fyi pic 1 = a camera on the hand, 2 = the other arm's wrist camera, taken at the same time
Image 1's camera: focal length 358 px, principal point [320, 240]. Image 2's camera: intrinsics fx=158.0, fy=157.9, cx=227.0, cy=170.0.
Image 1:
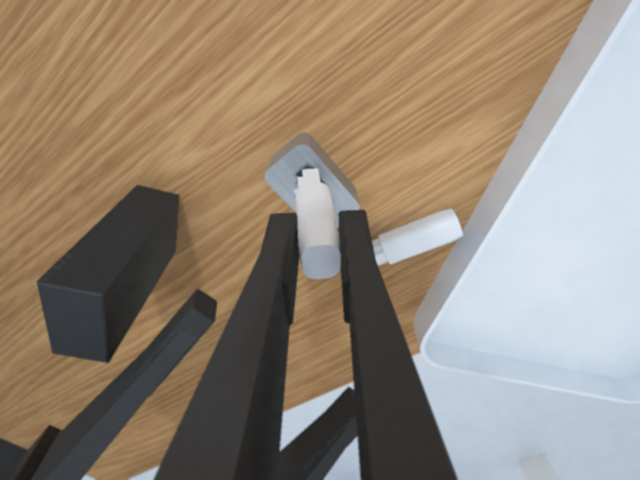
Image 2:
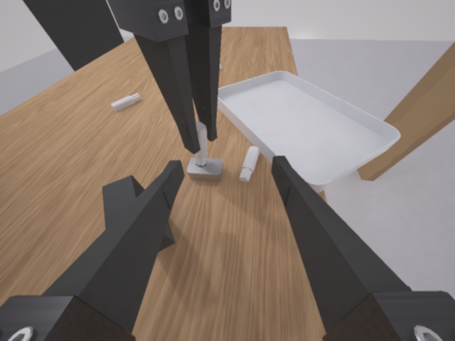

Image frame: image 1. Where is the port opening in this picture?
[310, 179]
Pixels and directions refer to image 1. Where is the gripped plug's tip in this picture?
[310, 181]
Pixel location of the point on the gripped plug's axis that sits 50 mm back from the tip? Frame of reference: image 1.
[320, 255]
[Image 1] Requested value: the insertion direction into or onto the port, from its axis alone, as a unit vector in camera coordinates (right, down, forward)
[0.01, -0.55, 0.83]
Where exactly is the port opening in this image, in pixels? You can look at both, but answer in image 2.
[201, 163]
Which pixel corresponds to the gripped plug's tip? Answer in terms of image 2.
[201, 162]
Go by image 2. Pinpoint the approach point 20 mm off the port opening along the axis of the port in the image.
[198, 152]
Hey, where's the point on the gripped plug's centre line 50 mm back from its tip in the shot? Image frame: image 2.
[198, 129]
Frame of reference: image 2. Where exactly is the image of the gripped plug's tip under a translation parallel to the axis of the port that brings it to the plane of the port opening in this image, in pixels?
[201, 163]
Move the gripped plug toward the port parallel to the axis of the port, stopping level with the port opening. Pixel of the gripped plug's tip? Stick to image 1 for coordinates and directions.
[311, 179]
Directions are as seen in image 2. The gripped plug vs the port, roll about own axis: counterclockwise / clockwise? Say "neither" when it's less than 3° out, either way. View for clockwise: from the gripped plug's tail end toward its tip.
clockwise
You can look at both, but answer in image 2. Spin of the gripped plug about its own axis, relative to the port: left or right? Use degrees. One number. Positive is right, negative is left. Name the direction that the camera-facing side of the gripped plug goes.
-37.4
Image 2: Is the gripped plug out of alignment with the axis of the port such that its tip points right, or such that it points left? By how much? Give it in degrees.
left, 6.4°
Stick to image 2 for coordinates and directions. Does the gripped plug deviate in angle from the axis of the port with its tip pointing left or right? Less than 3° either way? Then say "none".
left
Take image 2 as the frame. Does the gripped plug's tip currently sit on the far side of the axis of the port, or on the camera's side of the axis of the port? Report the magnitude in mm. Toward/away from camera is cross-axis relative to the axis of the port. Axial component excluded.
0.0 mm
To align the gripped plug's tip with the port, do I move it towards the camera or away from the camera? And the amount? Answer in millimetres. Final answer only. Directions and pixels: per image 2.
0.0 mm
